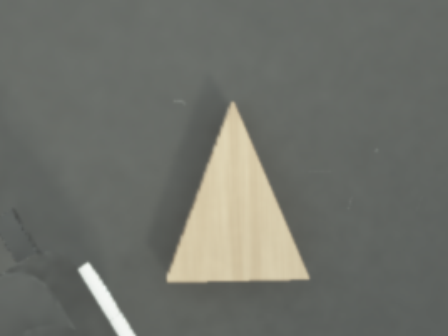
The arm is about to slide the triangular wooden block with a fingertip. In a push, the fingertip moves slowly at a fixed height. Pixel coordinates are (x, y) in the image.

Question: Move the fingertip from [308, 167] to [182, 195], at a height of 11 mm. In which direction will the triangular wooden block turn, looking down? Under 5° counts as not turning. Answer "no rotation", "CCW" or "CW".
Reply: CCW
